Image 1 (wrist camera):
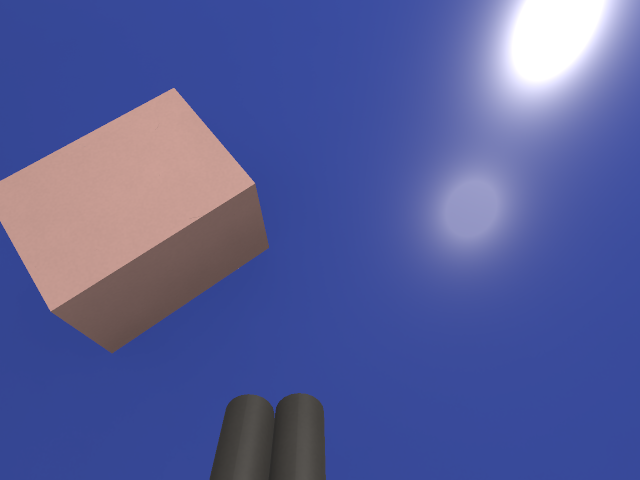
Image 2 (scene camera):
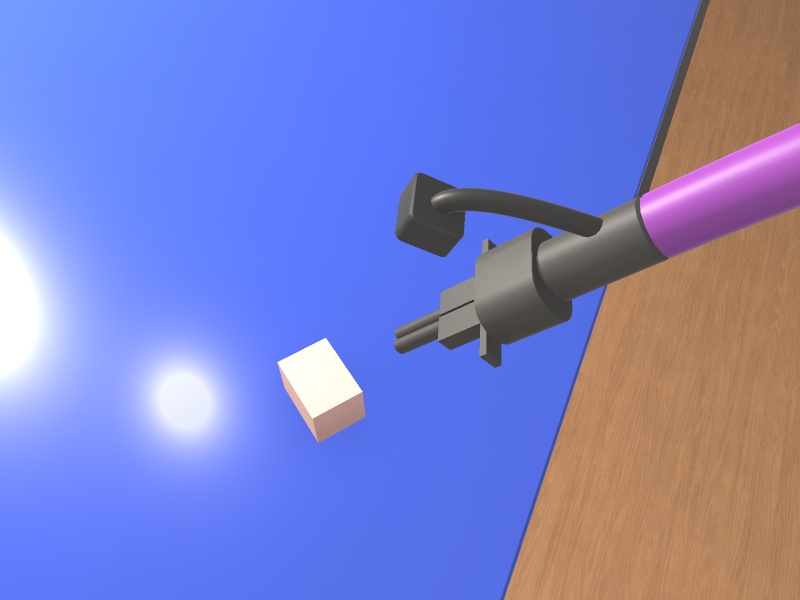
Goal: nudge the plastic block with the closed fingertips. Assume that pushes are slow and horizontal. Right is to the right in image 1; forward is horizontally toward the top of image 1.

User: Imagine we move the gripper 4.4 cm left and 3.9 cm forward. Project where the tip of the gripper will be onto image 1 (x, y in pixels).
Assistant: (104, 250)

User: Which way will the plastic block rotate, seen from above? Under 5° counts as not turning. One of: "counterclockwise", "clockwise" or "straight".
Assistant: clockwise
